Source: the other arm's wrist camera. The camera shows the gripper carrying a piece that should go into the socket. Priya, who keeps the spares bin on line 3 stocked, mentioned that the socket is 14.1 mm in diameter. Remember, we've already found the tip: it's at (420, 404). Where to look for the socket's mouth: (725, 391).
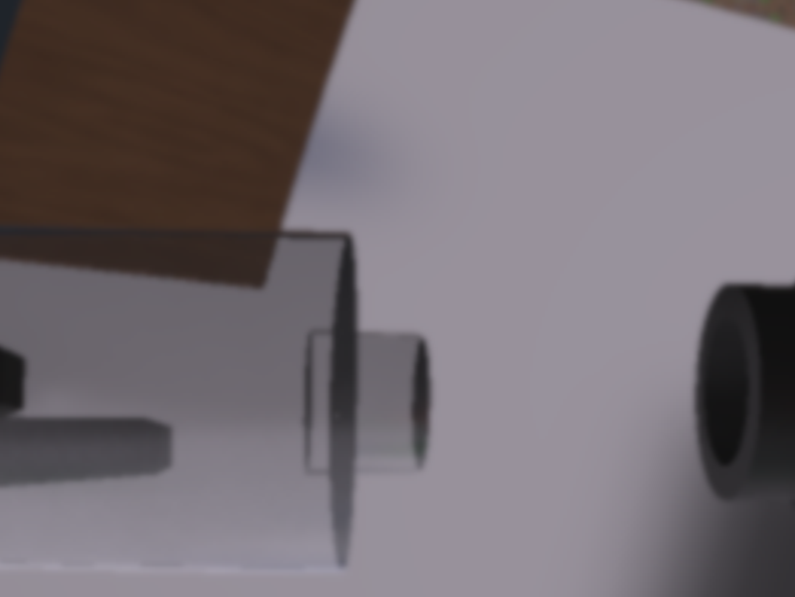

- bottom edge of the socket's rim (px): (724, 466)
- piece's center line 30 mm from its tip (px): (85, 398)
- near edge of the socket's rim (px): (748, 391)
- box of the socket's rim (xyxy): [704, 316, 748, 466]
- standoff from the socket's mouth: 28.6 mm
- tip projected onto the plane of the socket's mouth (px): (727, 408)
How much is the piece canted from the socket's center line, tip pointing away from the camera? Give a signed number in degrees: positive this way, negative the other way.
3
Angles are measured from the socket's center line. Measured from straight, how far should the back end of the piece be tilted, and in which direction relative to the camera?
3°, away from the camera
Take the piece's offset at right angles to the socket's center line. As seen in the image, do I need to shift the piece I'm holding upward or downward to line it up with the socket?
upward
